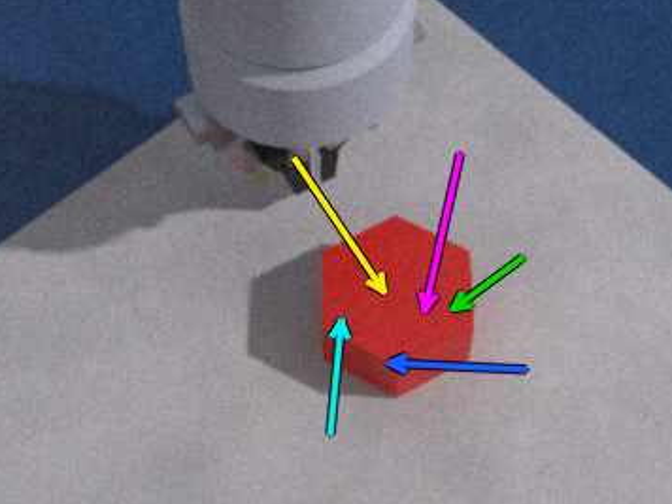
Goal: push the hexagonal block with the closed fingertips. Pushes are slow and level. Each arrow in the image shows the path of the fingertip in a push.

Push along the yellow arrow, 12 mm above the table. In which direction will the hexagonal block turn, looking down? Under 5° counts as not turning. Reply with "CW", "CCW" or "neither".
neither
